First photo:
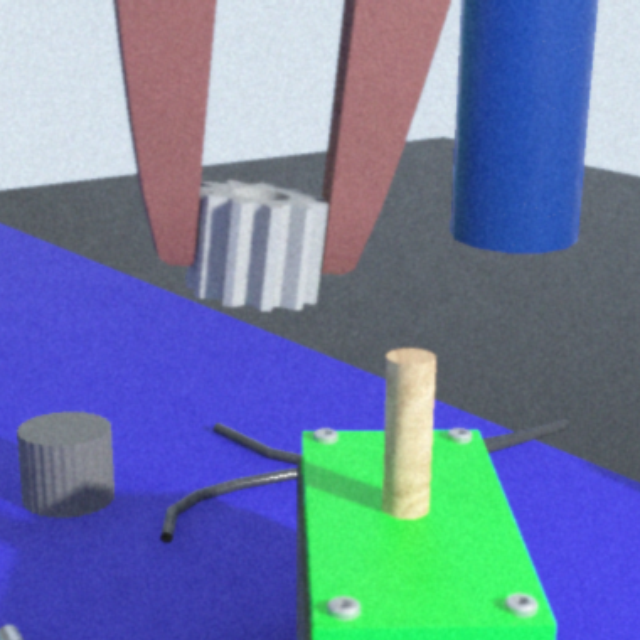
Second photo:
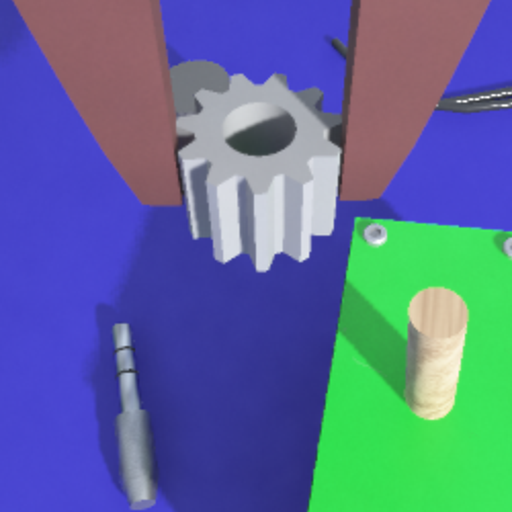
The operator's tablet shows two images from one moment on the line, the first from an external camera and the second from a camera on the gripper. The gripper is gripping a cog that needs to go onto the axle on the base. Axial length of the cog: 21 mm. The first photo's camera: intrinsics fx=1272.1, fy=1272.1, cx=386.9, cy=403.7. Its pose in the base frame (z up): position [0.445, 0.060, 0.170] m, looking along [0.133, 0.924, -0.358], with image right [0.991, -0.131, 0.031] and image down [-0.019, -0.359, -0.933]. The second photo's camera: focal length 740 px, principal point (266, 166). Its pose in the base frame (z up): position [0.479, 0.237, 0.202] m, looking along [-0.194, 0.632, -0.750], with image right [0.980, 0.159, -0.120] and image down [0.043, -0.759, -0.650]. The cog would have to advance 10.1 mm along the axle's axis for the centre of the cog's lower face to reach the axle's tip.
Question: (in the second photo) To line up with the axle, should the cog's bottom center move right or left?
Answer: Right
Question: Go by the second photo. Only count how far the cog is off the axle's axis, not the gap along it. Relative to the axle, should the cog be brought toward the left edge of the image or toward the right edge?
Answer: It should be brought toward the right edge.
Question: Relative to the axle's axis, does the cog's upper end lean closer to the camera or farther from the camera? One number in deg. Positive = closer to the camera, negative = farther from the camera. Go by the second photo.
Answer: 0
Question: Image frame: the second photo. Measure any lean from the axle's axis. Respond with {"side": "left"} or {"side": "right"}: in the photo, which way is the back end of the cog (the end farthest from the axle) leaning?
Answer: {"side": "right"}
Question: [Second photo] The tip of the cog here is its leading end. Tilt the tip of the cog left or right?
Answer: Right
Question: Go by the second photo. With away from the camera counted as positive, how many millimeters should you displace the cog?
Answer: -17 mm
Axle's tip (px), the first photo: (411, 356)
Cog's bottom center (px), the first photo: (251, 292)
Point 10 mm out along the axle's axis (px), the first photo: (413, 309)
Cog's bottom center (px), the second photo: (261, 207)
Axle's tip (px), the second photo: (438, 312)
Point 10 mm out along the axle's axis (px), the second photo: (441, 281)
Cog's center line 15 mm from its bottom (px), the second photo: (259, 151)
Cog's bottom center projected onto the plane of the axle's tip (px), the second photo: (267, 239)
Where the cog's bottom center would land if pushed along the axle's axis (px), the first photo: (251, 338)
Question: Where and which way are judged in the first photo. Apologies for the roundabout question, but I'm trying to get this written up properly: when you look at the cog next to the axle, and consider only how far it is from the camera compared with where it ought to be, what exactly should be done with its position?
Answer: Move it closer to the camera
